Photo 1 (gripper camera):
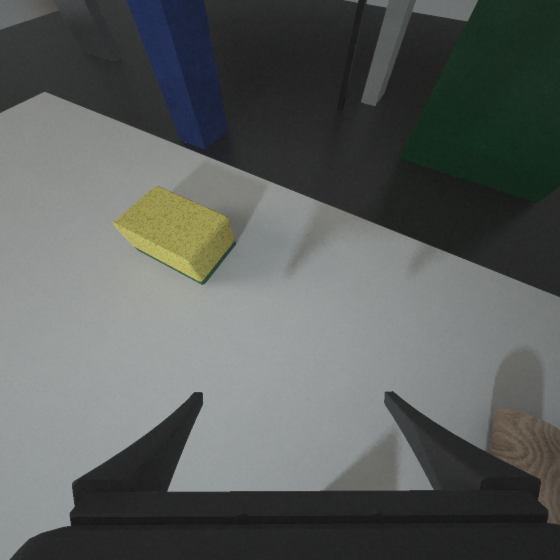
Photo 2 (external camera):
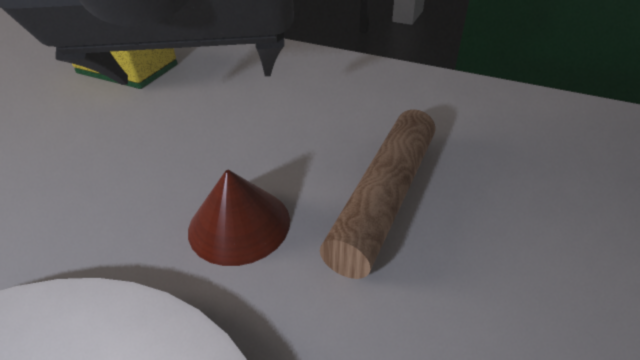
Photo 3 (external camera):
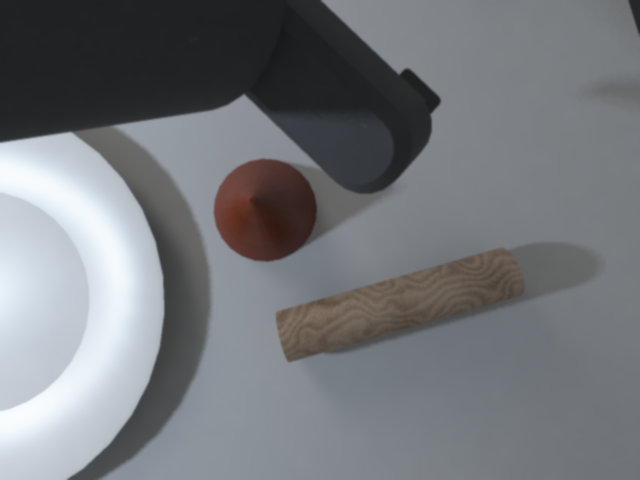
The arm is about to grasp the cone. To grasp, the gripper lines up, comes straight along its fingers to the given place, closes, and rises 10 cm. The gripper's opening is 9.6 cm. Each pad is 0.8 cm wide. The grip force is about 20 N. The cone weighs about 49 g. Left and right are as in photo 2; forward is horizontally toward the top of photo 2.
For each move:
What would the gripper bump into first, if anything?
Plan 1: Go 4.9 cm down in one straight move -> Nothing
